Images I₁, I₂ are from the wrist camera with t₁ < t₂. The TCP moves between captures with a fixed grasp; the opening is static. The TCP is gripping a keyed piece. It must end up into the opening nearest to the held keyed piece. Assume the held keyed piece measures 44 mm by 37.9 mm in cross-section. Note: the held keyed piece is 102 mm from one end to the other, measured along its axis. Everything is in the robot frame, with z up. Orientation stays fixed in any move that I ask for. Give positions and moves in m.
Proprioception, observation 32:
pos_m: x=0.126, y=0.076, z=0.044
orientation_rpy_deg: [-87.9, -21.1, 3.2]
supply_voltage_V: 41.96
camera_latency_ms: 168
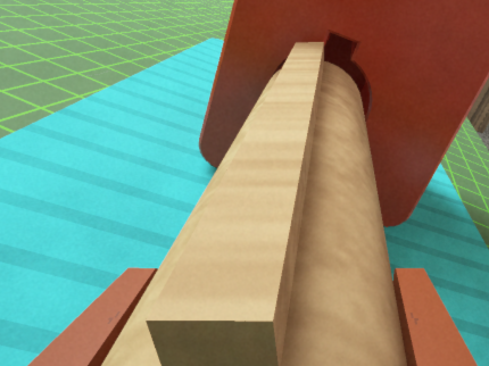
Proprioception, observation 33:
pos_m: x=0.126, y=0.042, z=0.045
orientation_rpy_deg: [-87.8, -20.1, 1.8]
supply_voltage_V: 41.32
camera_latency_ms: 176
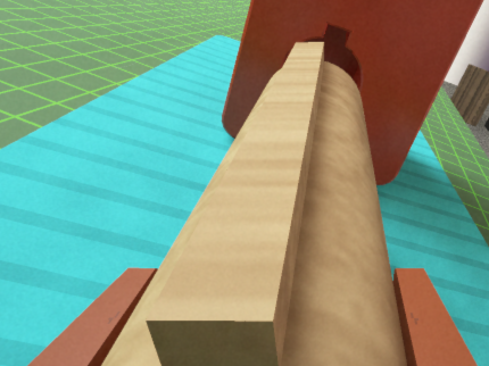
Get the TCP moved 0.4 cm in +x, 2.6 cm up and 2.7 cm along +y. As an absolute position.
x=0.130, y=0.069, z=0.071

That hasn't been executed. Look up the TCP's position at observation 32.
x=0.126, y=0.076, z=0.044

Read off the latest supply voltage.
41.32 V
